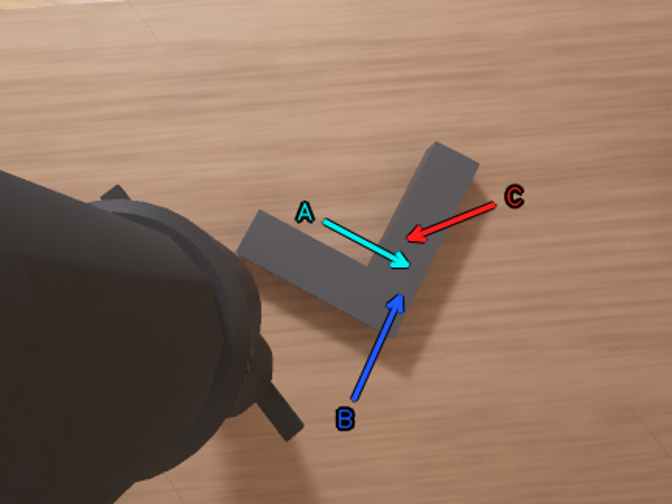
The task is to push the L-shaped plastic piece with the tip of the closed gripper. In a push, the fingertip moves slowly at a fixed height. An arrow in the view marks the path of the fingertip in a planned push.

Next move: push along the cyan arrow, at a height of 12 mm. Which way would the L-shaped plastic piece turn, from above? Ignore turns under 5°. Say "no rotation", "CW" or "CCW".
no rotation
